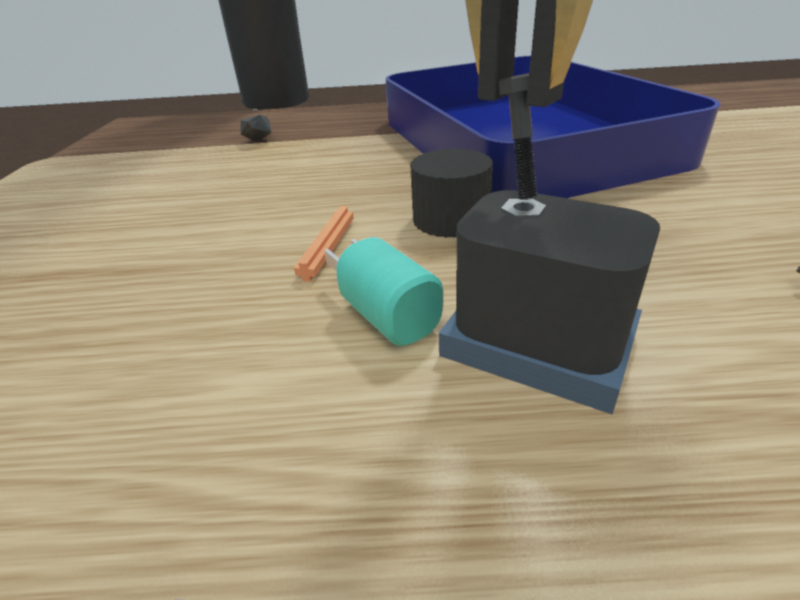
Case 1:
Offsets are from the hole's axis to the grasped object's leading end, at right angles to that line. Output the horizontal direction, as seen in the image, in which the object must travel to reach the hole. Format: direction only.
left
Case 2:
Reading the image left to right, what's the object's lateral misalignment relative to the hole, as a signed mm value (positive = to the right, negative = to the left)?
+1.0 mm
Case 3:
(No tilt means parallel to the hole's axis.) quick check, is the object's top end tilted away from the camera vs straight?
yes
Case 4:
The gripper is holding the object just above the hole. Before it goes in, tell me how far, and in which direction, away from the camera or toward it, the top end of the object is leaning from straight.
12.8 degrees, away from the camera
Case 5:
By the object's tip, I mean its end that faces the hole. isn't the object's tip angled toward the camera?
yes
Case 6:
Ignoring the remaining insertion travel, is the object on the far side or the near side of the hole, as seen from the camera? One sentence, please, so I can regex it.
It is on the far side.
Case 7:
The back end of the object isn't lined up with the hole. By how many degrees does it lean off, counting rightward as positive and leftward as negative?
-10.6°
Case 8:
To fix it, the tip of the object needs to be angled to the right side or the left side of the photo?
It needs to be angled to the left side.
